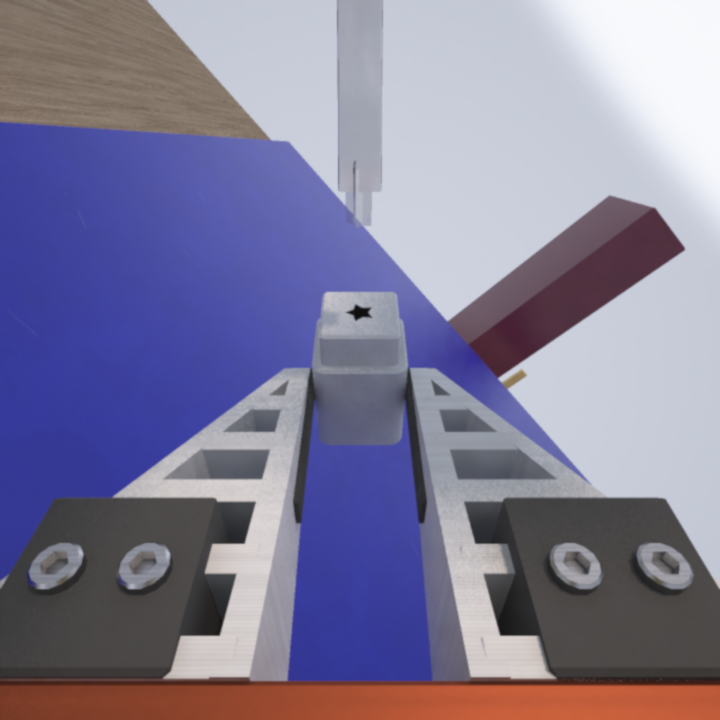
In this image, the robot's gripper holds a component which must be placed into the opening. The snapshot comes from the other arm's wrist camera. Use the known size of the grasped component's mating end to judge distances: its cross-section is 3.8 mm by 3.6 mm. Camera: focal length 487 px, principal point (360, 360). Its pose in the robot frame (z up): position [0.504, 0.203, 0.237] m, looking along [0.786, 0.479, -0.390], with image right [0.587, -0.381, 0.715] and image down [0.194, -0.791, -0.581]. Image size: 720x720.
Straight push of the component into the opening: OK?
Yes. It's lined up and straight, so guide it straight in.
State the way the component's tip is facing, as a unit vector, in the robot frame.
[0.67, -0.26, -0.69]
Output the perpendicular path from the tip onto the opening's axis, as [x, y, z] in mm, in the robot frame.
[0.0, 0.0, 0.0]
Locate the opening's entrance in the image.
(360, 312)
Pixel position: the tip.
(360, 222)
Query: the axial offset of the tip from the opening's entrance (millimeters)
15.9 mm
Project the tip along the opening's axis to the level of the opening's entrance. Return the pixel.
(360, 312)
